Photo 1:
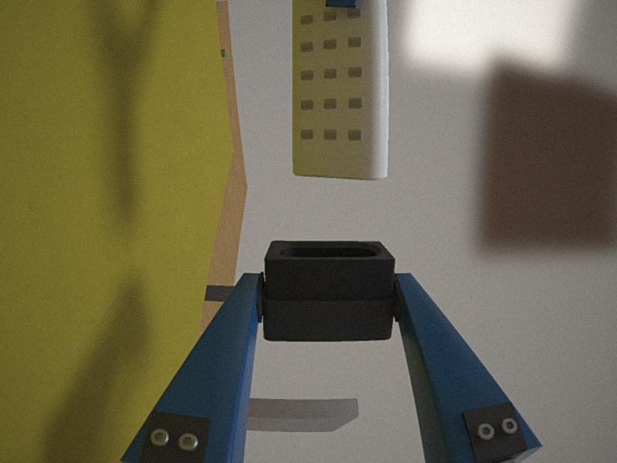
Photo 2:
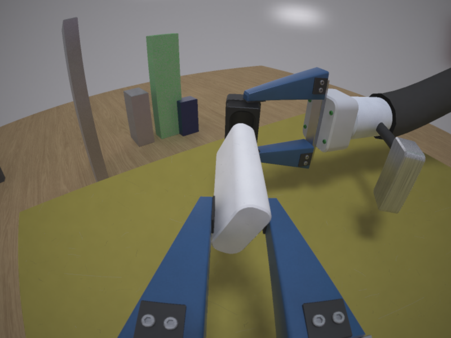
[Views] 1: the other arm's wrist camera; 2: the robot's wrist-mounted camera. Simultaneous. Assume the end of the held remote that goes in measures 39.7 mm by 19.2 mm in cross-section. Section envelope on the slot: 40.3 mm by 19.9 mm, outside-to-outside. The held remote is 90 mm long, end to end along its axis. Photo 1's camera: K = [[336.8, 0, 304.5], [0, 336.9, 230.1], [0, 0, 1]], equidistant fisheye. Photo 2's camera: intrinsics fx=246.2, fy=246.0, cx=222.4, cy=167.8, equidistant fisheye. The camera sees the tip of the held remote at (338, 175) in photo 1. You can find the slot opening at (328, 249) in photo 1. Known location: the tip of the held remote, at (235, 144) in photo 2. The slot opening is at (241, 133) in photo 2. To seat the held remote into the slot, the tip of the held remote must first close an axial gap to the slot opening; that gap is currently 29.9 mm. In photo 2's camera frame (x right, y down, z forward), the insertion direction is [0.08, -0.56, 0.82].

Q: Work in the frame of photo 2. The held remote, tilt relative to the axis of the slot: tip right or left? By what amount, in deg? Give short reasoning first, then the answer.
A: Tip at (235, 144)
50 mm back along its center line: (237, 183)
If it were straight, that would be at (232, 183)
The difference has a component of 5.1 px right
At about 1.59 px/mm, that's 5.1 / 1.59 = 3.2 mm
Its back end leans asin(3.2 / 50) = 4° that way, so its tip points left
Final answer: left, 4°

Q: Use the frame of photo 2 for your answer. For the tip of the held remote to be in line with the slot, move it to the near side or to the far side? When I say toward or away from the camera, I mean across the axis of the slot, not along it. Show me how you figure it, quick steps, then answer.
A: Photo 2: tip at (235, 144), slot at (241, 133)
Photo 1: tip at (338, 175), slot at (328, 249)
Let g be the gap along the axis, d the offset away from photo 2's camera, and s the offset to the right in photo 2
s ≈ -5.4 mm
In photo 2 it looks 9.2 mm out along the axis: 0.44 g + 0.9 d + 0.02 s = 9.2
In photo 1 it looks 30.4 mm out along the axis: 0.97 g - 0.02 d - 0.26 s = 30.4
Solving: g = 29.8 mm, d = -4.2 mm
Final answer: far side

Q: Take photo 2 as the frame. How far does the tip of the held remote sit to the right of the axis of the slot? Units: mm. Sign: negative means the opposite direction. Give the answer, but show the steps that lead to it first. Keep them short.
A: Tip at (235, 144), slot at (241, 133)
Gap along the axis ≈ 29.9 mm
Pushed straight in, it lands at (236, 128)
Its miss has a component of 5.9 px left
Scale that way ≈ 1.1 px/mm
Offset = 5.9 / 1.1 = 5.4 mm
Final answer: -5.4

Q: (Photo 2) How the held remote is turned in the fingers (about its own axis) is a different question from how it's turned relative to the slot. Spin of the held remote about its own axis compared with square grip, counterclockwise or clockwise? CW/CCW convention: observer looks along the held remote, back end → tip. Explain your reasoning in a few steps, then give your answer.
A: Across its tip, its midline runs from (225, 140) to (244, 149)
Square in the fingers, that would run from (224, 144) to (245, 145)
So it's rolled about 26° clockwise
Final answer: clockwise

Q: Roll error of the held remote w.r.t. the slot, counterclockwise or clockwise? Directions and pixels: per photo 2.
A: clockwise

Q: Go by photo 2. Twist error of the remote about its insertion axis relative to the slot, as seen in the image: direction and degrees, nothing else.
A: clockwise 26°
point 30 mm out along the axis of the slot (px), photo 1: (329, 176)
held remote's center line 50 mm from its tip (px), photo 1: (339, 57)
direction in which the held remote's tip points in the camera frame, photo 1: [0.00, 0.96, 0.27]
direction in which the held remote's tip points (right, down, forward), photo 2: [0.01, -0.57, 0.82]
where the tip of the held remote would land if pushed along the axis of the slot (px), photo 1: (337, 245)

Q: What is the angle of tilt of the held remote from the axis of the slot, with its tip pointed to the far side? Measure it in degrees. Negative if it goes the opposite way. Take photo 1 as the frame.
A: 4

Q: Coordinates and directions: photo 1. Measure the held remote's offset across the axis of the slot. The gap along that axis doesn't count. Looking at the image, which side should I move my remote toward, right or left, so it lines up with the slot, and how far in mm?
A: Left, 3.7 mm

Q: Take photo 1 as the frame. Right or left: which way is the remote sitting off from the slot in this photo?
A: right
